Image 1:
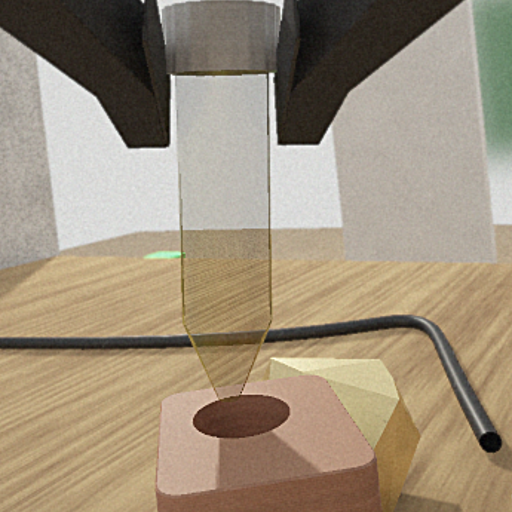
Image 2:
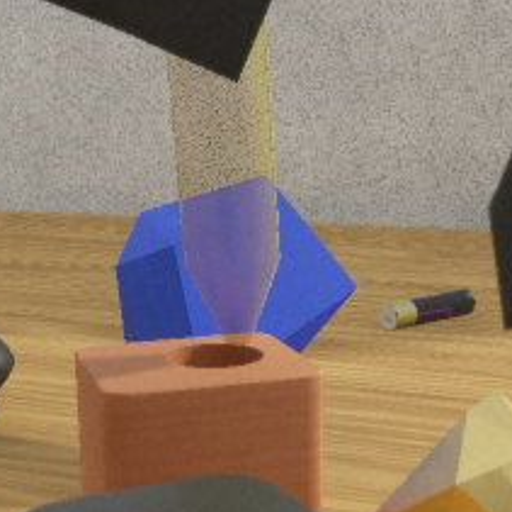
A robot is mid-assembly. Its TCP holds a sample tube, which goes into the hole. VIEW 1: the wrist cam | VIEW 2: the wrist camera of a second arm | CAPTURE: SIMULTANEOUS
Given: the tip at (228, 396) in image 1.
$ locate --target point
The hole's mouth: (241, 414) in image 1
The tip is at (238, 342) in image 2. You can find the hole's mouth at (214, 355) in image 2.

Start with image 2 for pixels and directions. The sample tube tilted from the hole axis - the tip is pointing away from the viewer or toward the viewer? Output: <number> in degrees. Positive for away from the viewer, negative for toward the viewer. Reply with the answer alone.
6.0

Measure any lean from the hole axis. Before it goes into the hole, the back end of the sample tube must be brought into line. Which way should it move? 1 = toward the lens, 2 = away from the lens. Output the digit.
2

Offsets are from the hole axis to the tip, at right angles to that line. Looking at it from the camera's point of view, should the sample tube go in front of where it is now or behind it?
front

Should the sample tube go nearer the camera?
Yes

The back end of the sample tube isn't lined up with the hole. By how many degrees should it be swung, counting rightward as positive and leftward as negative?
+3.4°

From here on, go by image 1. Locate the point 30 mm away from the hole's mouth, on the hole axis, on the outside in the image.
(224, 259)

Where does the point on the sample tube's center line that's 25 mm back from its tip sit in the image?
(226, 274)

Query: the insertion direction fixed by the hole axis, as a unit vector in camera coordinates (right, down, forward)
[0.11, 0.99, 0.03]

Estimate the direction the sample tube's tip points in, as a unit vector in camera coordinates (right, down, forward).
[0.02, 0.99, 0.10]

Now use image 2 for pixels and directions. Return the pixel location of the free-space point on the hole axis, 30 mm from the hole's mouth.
(211, 193)

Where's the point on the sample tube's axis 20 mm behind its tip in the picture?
(230, 239)

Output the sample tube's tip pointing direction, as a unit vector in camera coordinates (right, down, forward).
[0.08, 0.93, 0.36]

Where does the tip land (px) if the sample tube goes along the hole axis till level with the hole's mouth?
(238, 350)

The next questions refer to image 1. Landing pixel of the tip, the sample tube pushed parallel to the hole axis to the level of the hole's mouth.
(229, 404)

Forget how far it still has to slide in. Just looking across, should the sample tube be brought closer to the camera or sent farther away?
closer

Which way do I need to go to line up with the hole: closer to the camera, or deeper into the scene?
Closer to the camera.

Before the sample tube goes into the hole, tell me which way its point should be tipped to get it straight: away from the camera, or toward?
Toward

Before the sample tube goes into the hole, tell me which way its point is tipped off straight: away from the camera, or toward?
Away
